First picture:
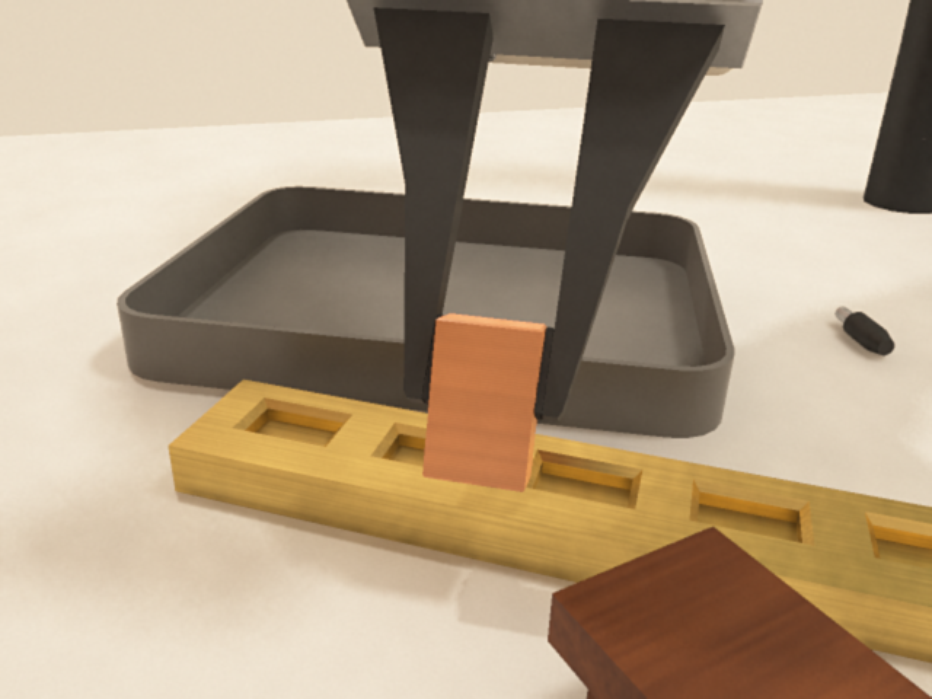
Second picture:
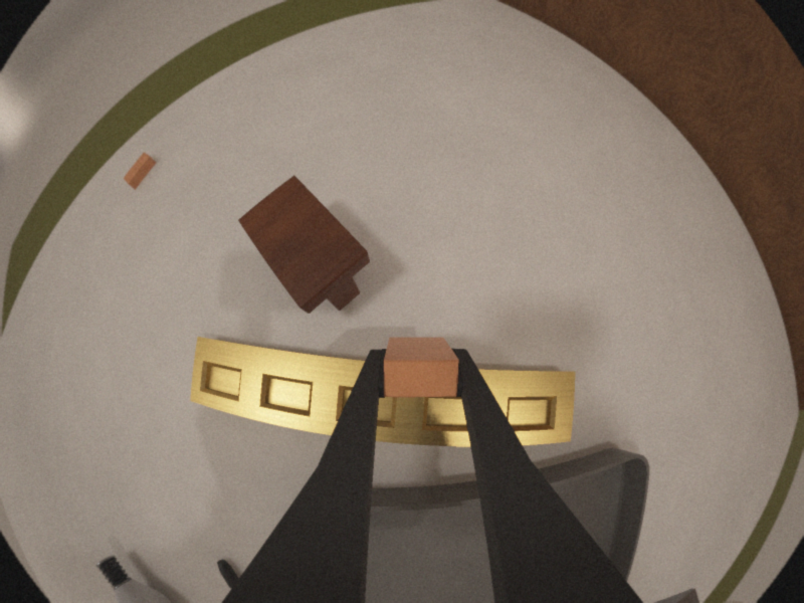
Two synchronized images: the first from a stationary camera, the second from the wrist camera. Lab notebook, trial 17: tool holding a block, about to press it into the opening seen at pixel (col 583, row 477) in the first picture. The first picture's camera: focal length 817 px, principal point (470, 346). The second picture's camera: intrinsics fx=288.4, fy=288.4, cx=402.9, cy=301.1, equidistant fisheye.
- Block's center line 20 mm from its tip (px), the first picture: (486, 388)
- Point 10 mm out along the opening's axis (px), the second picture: (363, 409)
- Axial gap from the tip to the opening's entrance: 14 mm
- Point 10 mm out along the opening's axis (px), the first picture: (587, 444)
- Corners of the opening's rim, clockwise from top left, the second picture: (342, 389), (392, 395), (390, 423), (339, 417)
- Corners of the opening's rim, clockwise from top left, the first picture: (543, 454), (634, 472), (627, 502), (531, 483)
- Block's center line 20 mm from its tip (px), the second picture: (418, 365)
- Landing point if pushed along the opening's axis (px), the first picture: (475, 527)

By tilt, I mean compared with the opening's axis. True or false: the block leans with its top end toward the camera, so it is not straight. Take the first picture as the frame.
False

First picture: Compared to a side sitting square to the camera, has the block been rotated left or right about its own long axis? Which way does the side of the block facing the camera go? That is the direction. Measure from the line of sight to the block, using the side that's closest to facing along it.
Left

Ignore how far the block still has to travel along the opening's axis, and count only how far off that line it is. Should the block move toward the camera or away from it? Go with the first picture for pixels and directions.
away

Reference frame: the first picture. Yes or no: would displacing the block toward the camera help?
No
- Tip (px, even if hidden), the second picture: (416, 350)
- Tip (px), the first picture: (477, 477)
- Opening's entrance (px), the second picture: (366, 406)

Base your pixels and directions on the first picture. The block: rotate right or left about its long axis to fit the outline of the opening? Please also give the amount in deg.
4.8° left

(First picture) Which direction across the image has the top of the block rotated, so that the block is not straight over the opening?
Right
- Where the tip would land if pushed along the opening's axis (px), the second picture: (415, 353)

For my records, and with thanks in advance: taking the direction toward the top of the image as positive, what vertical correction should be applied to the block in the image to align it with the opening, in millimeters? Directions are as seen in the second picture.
-25 mm

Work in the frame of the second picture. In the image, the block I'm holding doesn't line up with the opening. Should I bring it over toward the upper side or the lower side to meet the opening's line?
lower
